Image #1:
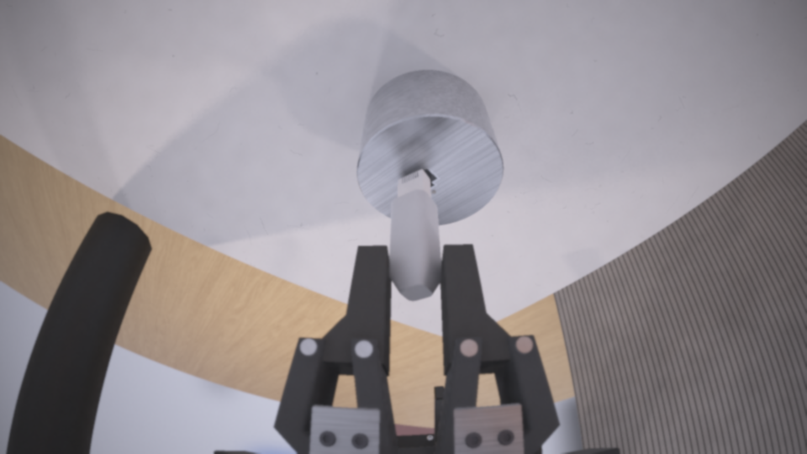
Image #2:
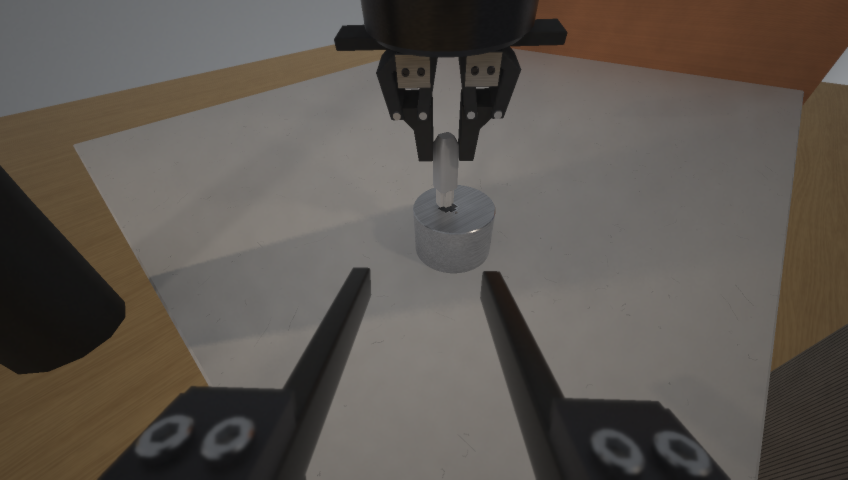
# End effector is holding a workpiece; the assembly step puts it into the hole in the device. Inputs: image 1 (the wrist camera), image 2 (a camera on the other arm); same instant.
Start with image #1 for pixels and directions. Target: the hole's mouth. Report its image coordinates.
[421, 180]

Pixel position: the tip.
[414, 179]

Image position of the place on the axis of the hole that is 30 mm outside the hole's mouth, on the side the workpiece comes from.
[423, 235]

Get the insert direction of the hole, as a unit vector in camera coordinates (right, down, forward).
[0.01, -0.76, 0.65]

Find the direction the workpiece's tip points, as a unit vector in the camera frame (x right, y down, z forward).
[0.01, -0.76, 0.65]

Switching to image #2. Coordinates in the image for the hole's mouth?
[448, 207]

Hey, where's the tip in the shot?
[444, 203]

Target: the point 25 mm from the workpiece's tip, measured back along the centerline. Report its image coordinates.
[445, 174]

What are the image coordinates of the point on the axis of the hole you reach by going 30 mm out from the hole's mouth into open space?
[449, 172]

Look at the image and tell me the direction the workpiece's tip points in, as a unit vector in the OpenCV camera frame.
[0.03, 0.74, 0.68]

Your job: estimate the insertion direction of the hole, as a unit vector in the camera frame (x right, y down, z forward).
[0.03, 0.74, 0.68]

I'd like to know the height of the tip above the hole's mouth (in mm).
2

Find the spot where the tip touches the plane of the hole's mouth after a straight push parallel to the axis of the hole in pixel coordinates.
[444, 205]

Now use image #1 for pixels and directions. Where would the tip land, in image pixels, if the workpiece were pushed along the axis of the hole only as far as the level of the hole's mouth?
[413, 176]

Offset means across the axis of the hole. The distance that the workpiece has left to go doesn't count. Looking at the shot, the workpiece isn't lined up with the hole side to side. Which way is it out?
Left

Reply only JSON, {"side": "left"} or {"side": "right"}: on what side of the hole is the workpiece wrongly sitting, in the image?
{"side": "left"}

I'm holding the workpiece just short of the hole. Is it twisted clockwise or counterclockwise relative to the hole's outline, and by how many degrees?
Clockwise, 10.7 degrees.
